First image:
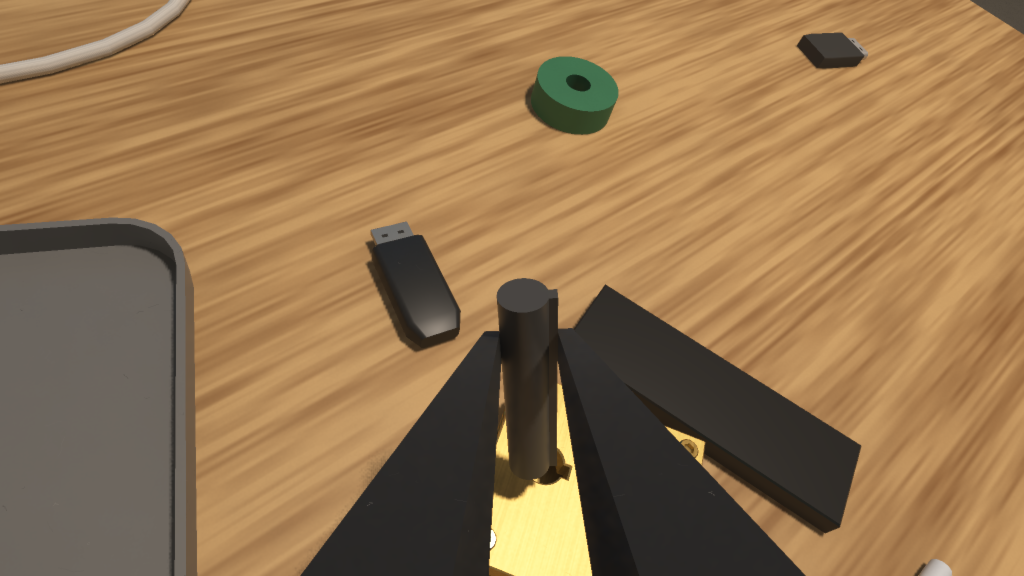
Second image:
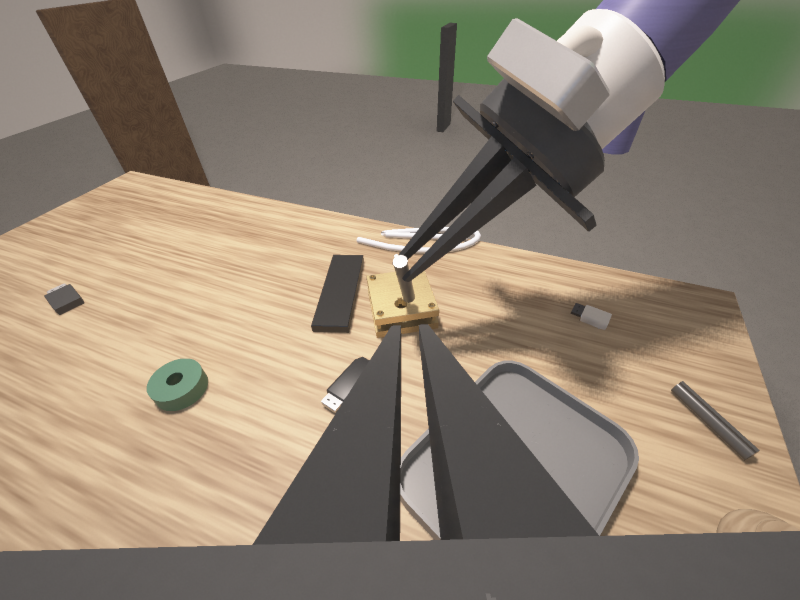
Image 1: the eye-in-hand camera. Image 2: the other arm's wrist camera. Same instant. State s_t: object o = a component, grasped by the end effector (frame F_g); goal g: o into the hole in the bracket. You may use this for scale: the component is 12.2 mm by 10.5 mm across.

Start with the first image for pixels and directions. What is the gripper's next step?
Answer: Tilt the component's top 14° right and 15° toward the bottom of the picture, pivoting on its tip. Twist it 18° clockwise, as seen from its top. Shift the component 6.9 mm right and 4.1 mm toward the top of the picture. Then push it straight in.
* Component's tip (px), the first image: [529, 462]
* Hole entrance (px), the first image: [544, 462]
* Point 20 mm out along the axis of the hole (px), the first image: [563, 436]
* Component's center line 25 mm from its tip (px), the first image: [526, 398]
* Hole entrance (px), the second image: [401, 303]
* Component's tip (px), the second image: [409, 297]
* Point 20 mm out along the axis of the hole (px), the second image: [400, 286]
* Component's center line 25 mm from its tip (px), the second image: [405, 282]
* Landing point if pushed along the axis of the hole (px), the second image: [409, 306]
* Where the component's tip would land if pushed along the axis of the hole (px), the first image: [520, 475]
